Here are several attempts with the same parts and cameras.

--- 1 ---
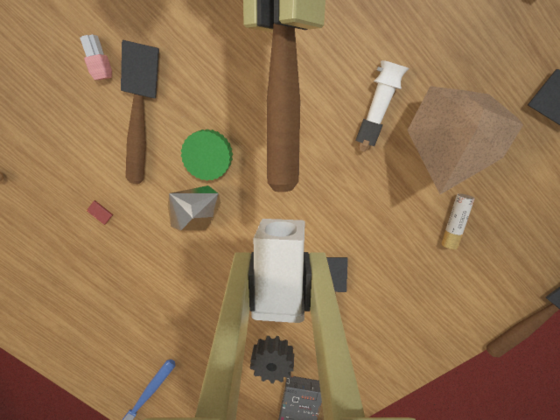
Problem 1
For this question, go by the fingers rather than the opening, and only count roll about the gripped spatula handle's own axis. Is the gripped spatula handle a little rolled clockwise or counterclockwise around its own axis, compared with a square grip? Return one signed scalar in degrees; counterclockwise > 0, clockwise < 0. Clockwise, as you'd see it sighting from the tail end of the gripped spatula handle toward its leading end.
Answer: 0
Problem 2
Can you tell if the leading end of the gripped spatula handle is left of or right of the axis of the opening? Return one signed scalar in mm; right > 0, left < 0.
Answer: +1
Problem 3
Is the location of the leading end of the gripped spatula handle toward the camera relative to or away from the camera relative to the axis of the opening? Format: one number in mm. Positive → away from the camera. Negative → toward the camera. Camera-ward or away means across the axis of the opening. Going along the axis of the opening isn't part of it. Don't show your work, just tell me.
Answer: +10
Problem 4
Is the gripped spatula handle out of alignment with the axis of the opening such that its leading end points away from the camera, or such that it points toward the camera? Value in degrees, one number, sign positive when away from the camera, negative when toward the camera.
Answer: -4
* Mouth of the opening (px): (280, 228)
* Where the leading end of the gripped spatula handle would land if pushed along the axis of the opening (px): (282, 220)
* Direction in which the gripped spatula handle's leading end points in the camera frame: [0.00, 0.97, 0.24]

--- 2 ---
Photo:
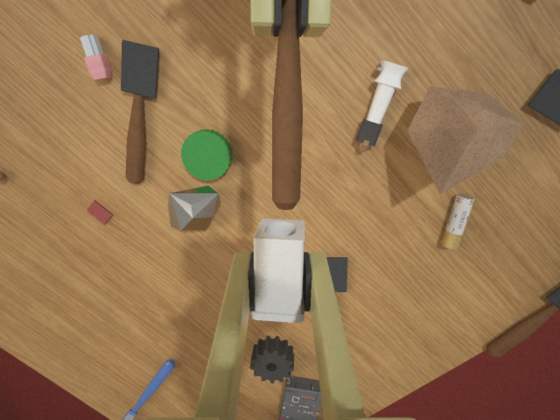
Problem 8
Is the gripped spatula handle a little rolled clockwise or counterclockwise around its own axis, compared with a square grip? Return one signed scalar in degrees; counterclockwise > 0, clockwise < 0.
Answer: -9
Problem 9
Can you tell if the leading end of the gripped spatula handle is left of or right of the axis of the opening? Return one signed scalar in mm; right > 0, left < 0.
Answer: +2
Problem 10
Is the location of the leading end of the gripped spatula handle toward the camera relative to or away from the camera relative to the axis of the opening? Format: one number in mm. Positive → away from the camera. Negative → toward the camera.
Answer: 0
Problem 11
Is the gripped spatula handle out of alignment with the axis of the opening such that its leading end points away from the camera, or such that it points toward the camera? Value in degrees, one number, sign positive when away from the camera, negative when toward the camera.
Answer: 0
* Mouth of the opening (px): (280, 228)
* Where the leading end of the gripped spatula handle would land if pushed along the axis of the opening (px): (285, 228)
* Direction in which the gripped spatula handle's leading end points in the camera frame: [-0.01, 0.95, 0.32]

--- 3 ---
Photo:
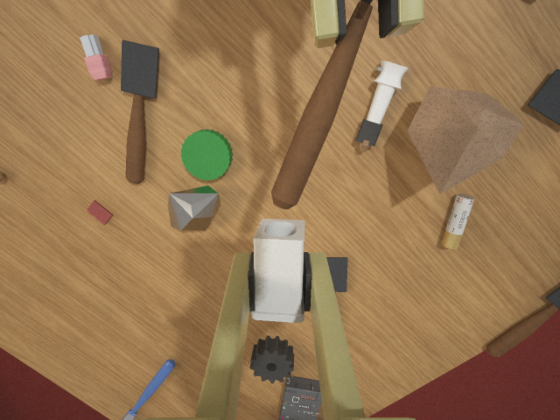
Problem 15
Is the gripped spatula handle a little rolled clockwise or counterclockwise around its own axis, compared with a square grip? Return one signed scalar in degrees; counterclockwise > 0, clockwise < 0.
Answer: +3
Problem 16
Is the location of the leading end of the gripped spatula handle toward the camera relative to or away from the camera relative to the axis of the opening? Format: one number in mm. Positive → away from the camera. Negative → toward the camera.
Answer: -3
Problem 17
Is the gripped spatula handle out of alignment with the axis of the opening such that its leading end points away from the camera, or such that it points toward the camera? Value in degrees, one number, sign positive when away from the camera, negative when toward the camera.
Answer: +2
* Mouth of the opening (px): (280, 228)
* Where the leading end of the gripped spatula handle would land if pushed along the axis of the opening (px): (280, 231)
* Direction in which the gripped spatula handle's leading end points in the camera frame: [-0.37, 0.87, 0.32]

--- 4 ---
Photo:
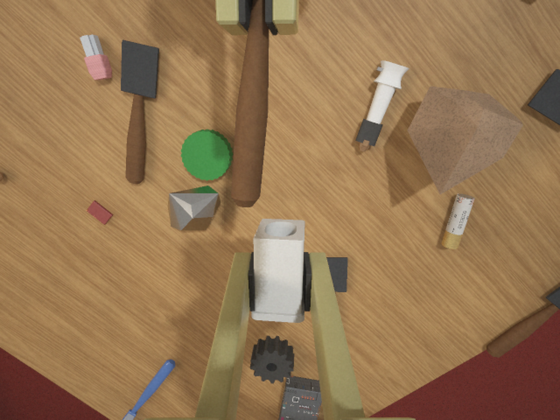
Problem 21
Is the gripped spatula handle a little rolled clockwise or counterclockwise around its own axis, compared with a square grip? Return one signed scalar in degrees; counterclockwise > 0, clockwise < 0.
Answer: 0
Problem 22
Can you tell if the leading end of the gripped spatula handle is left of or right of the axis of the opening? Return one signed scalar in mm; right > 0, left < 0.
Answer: -16
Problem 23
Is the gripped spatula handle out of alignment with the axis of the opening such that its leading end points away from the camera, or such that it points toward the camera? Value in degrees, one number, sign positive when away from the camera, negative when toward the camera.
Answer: +1
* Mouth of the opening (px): (280, 228)
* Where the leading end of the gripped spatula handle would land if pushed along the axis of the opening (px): (245, 228)
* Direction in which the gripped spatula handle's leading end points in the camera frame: [-0.11, 0.94, 0.31]

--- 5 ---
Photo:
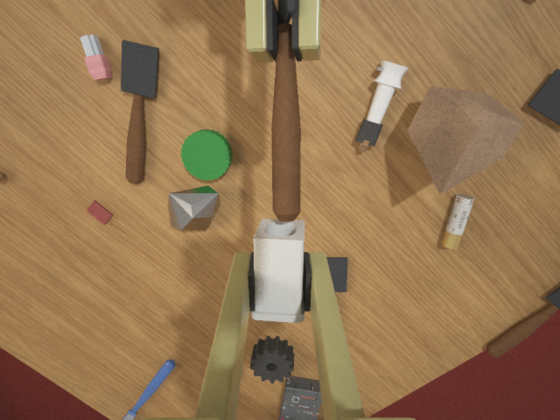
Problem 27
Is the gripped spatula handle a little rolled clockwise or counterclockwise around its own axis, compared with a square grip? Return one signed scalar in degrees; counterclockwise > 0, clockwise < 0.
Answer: +15
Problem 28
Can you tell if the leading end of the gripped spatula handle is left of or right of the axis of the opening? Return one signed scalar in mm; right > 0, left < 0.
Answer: +2
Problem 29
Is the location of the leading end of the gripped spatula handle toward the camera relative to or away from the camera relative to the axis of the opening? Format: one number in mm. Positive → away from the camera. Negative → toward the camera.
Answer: +2
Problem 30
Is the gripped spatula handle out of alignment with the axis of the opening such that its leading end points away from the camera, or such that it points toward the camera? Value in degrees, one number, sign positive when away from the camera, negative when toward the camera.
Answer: -6
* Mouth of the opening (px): (280, 228)
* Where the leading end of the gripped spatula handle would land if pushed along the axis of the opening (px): (286, 227)
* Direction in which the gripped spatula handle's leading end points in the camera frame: [0.01, 0.98, 0.21]

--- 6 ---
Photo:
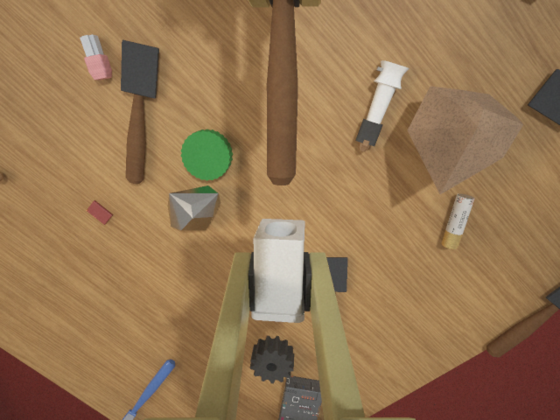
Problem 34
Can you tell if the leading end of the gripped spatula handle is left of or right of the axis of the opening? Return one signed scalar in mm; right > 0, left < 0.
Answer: 0
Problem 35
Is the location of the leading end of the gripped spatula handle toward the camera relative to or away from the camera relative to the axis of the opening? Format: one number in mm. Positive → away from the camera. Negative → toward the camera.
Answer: 0
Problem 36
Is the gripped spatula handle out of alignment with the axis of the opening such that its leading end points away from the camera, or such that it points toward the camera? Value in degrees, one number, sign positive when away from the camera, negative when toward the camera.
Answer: 0
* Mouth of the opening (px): (280, 228)
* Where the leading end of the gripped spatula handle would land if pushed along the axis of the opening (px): (280, 228)
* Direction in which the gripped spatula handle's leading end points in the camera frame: [-0.01, 0.95, 0.31]

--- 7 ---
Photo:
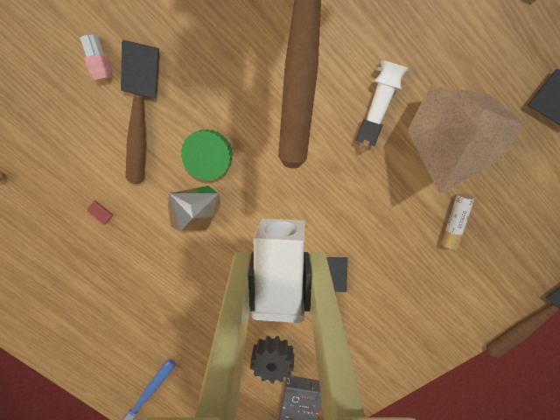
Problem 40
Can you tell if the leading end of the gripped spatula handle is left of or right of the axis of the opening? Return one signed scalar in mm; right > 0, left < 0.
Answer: +5
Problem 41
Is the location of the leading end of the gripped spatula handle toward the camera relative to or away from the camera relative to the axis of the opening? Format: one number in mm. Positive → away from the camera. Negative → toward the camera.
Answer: +3
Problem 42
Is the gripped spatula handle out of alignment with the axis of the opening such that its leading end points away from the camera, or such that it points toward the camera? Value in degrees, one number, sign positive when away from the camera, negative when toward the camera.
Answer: +14
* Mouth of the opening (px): (280, 228)
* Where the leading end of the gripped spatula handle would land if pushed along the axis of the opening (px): (290, 226)
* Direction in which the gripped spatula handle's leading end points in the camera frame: [-0.07, 0.85, 0.53]

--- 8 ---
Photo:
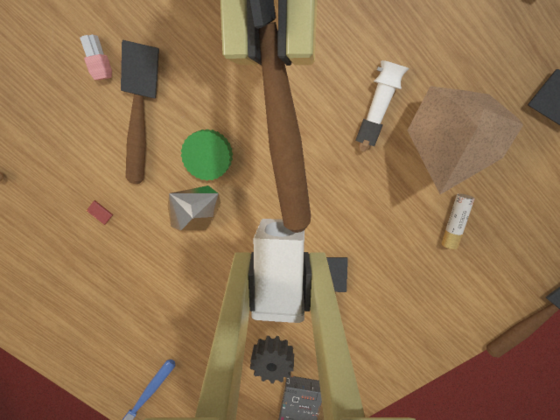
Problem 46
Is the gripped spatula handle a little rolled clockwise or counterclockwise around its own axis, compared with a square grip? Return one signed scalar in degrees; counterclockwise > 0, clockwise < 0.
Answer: +1
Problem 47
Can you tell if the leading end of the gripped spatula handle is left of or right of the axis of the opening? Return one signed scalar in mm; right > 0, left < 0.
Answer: +8
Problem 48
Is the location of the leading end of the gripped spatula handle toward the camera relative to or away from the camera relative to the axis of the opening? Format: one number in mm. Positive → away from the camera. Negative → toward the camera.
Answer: 0
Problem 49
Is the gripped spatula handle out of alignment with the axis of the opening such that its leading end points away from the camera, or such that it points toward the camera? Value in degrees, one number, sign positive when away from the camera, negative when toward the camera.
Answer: +15
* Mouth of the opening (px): (280, 228)
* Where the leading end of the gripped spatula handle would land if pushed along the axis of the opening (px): (298, 229)
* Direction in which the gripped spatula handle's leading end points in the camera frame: [0.16, 0.83, 0.54]
